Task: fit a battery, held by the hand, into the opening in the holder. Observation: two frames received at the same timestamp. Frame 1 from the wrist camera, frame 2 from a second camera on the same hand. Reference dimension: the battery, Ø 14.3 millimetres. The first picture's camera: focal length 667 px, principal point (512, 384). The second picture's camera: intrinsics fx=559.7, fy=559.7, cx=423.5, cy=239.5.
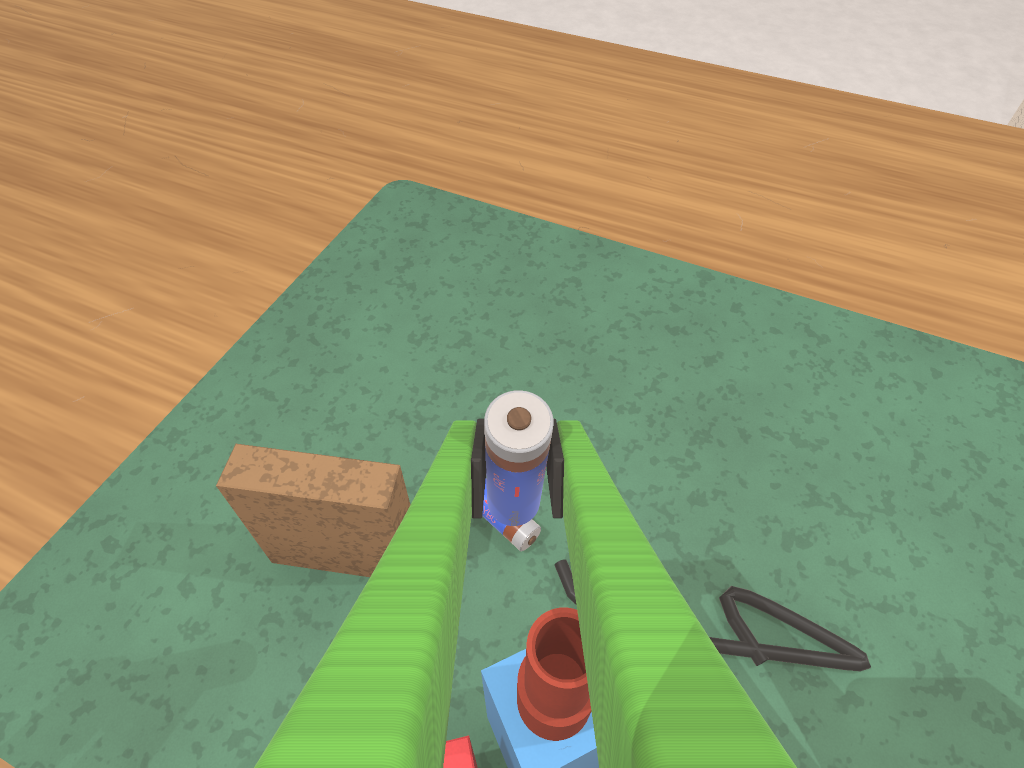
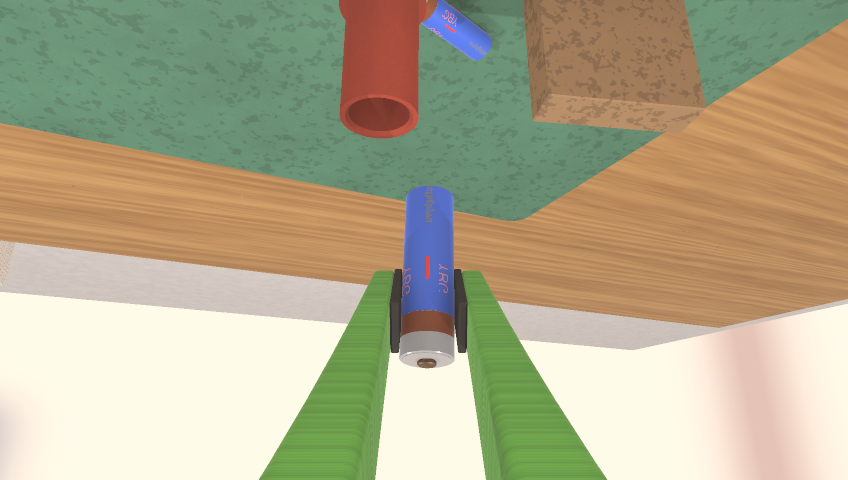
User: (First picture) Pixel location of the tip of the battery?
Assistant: (513, 500)

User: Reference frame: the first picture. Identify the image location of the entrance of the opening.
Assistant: (565, 646)

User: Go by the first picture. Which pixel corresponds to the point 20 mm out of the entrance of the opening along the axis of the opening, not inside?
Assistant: (571, 619)

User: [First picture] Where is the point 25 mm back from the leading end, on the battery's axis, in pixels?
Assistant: (515, 465)

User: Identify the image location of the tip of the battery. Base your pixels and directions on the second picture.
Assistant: (429, 198)

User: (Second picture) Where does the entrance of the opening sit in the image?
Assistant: (379, 117)

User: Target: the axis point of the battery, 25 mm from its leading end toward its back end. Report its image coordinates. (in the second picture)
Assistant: (428, 273)

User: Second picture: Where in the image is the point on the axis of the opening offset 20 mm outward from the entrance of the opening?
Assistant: (376, 192)

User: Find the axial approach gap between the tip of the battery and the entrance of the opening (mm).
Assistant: 4 mm

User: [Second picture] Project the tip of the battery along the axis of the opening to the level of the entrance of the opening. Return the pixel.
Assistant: (429, 186)

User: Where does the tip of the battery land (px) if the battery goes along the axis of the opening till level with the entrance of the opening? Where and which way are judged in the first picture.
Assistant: (513, 507)

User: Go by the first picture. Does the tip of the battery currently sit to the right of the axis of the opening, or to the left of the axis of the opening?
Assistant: left

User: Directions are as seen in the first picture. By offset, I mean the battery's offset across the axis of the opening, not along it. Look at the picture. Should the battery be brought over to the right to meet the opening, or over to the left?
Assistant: right

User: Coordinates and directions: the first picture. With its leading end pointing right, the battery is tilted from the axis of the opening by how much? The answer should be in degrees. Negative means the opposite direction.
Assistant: -2

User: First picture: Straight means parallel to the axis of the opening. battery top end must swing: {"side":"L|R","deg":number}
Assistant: {"side":"L","deg":2}

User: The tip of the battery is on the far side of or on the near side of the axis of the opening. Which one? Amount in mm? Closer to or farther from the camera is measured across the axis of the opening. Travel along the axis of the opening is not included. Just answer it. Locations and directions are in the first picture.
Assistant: far side, 36 mm

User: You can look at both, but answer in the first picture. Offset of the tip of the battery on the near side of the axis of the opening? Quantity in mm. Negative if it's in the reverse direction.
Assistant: -36

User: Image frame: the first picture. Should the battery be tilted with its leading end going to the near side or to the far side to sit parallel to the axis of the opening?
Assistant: near side

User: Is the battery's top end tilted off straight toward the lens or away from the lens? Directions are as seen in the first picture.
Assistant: Toward the lens, 8 degrees.
